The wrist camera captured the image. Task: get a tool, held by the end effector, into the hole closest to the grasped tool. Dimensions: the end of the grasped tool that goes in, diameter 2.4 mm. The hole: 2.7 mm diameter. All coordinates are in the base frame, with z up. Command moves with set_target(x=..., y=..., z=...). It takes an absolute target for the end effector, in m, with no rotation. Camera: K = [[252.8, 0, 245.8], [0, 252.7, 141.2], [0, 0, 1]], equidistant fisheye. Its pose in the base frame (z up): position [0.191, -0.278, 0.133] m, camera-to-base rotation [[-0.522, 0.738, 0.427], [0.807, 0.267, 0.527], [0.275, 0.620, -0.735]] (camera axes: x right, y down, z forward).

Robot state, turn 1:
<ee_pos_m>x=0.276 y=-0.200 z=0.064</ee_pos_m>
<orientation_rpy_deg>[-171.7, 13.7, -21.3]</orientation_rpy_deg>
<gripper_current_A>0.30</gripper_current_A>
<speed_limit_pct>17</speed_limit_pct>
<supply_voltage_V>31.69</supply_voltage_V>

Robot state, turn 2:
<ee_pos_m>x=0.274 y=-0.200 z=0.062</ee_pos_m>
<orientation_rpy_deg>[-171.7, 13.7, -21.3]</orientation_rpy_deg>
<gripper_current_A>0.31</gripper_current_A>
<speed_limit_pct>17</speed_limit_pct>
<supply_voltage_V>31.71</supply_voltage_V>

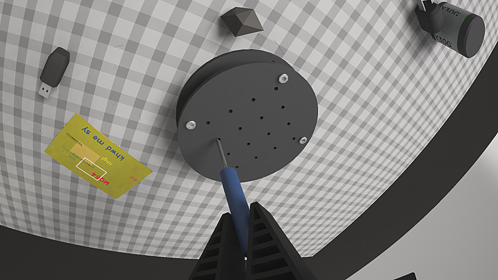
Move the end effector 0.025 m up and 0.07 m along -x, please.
set_target(x=0.204, y=-0.200, z=0.087)

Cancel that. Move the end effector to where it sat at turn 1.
set_target(x=0.276, y=-0.200, z=0.064)
